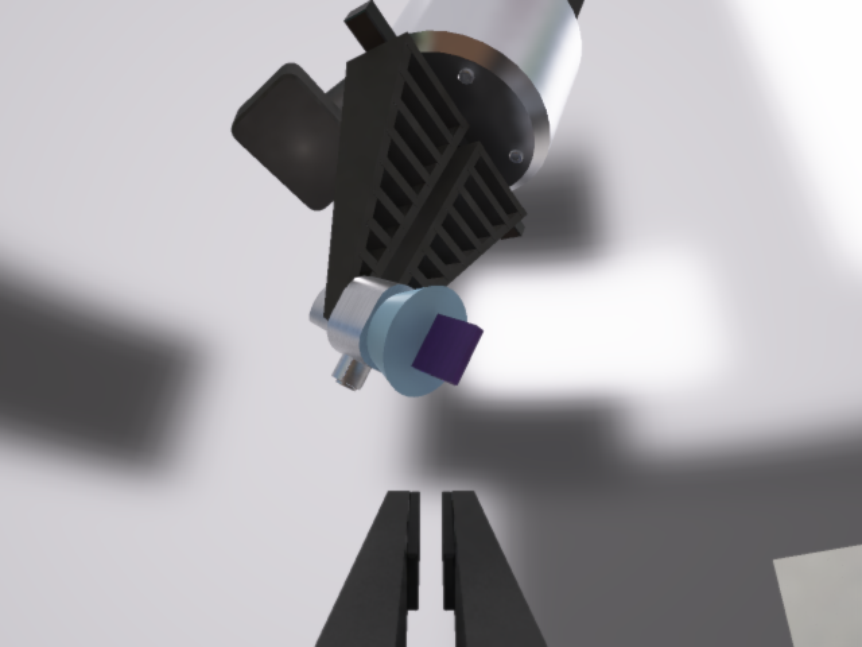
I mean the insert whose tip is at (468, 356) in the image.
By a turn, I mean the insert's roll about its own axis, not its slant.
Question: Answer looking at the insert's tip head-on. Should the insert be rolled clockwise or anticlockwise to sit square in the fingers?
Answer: Clockwise
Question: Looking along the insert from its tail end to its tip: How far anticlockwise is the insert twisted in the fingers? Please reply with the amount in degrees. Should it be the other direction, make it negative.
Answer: -11
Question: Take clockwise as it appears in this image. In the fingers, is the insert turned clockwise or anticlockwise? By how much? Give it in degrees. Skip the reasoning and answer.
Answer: Anticlockwise, 11 deg
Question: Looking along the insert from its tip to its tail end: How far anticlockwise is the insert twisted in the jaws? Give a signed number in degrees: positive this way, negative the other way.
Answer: +11
